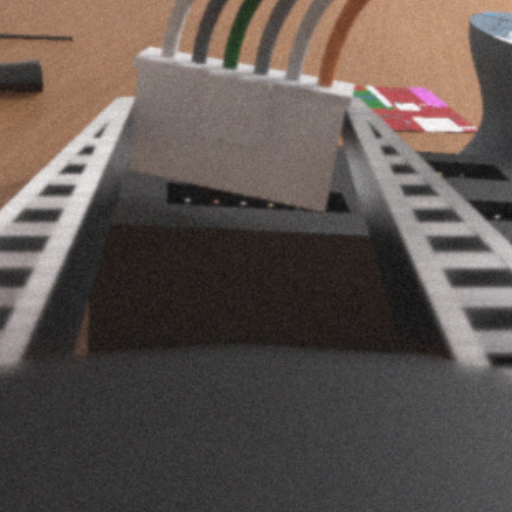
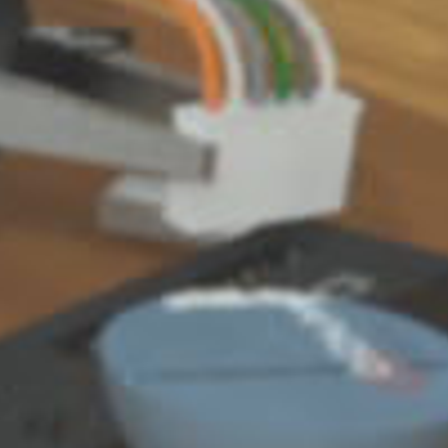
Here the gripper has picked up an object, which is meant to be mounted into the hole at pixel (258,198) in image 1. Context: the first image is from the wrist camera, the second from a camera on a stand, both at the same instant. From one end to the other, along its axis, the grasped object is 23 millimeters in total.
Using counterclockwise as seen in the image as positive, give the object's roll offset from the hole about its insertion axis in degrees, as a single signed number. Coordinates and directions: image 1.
-19

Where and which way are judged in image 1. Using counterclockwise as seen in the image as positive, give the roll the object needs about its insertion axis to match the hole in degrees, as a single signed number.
19

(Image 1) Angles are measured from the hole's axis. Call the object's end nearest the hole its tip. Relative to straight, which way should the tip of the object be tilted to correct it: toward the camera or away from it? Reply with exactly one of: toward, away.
away

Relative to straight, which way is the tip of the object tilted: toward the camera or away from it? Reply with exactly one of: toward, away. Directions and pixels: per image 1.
toward

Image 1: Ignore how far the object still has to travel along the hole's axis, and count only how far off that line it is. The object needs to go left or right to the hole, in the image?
Right

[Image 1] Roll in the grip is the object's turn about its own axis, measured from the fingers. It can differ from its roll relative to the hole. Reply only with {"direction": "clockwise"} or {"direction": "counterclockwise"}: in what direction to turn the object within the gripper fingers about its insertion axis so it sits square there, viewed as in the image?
{"direction": "counterclockwise"}

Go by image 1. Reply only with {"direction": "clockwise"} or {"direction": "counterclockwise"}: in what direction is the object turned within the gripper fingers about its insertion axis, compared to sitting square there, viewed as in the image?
{"direction": "clockwise"}

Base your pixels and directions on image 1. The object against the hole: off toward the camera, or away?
toward the camera
